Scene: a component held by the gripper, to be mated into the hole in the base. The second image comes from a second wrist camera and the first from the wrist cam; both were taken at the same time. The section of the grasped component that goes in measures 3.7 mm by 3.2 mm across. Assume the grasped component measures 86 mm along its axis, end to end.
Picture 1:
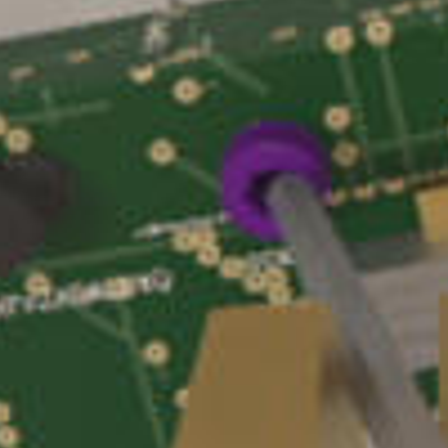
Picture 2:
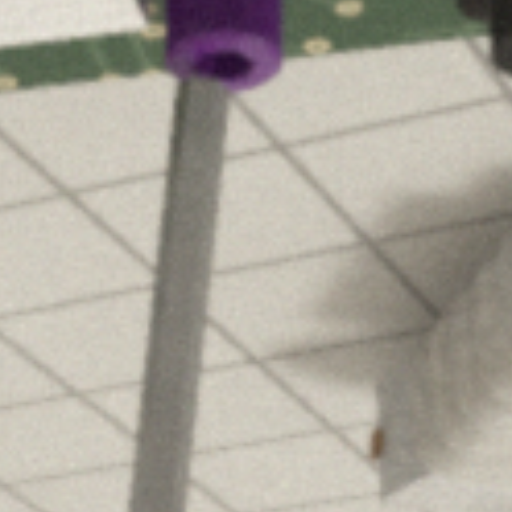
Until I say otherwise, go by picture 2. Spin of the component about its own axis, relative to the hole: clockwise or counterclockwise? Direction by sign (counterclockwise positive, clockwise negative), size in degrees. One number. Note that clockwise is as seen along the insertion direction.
-14
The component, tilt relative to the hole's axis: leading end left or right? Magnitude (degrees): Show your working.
Leading end at x=203, y=84
20 mm back along its center line: x=172, y=370
If it were straight, that would be at x=204, y=355
The difference has a component of 32.2 px left
At about 15.59 px/mm, that's 32.2 / 15.59 = 2.1 mm
Its tail end leans asin(2.1 / 20) = 6° that way, so its leading end points right
Final answer: right, 6 degrees
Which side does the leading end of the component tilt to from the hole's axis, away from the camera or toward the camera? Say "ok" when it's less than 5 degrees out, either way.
toward
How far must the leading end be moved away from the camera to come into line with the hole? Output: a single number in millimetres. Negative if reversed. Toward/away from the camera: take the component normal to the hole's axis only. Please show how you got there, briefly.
Picture 2: leading end at x=203, y=84, hole at x=223, y=67
Picture 1: leading end at x=290, y=195, hole at x=272, y=193
Let g be the gap along the axis, d the offset away from picture 2's camera, and s the offset to the right in picture 2
s ≈ -1.4 mm
In picture 2 it looks 1.2 mm out along the axis: 0.86 g + 0.51 d = 1.2
In picture 1 it looks 0.1 mm out along the axis: 0.36 g - 0.93 d + 0.04 s = 0.1
Solving: g = 1.2 mm, d = 0.3 mm
Final answer: -0.3
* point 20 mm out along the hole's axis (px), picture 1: x=268, y=300
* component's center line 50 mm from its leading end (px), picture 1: x=384, y=391
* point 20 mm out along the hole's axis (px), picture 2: x=225, y=336
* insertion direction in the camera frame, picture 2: [0.02, -0.90, 0.44]
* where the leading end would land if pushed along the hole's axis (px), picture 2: x=203, y=69
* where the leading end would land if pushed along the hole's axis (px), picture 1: x=290, y=190
